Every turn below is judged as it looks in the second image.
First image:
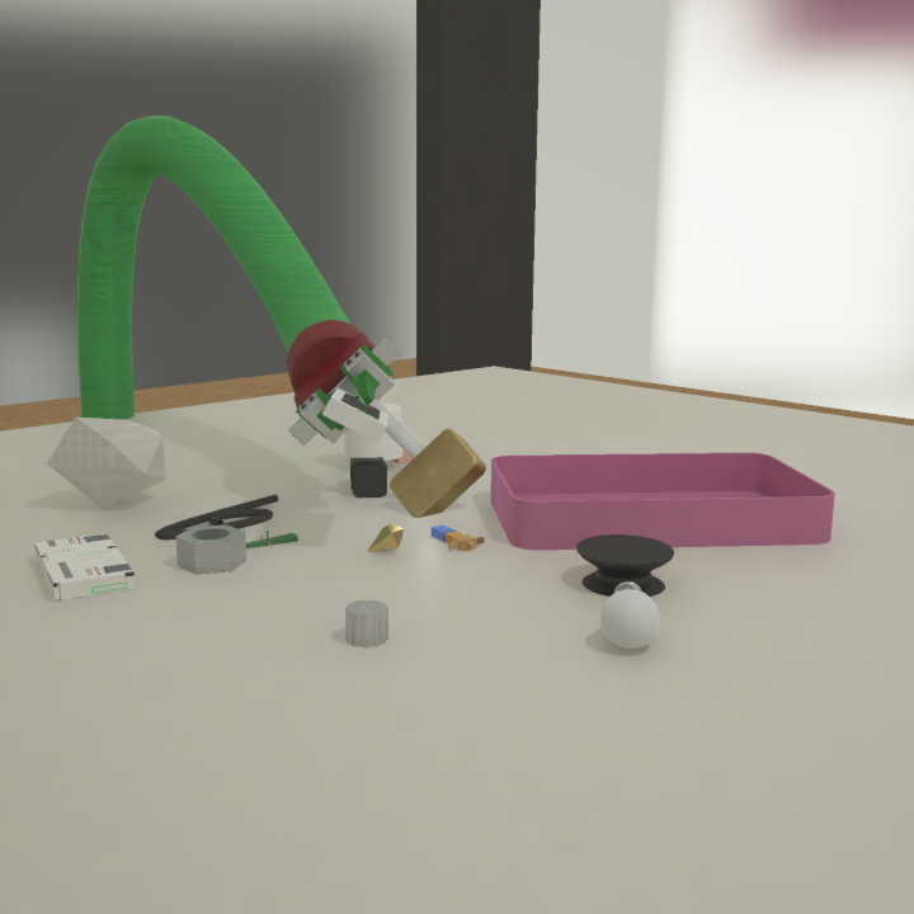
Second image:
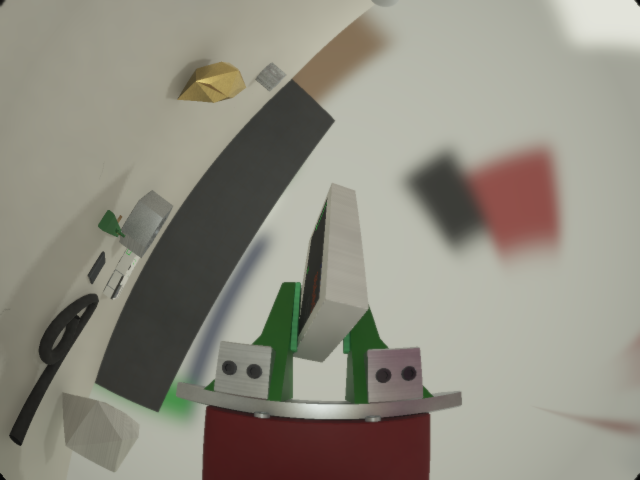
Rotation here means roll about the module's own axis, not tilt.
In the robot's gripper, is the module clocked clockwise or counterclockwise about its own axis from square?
clockwise
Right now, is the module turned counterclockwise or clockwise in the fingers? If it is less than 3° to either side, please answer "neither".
clockwise
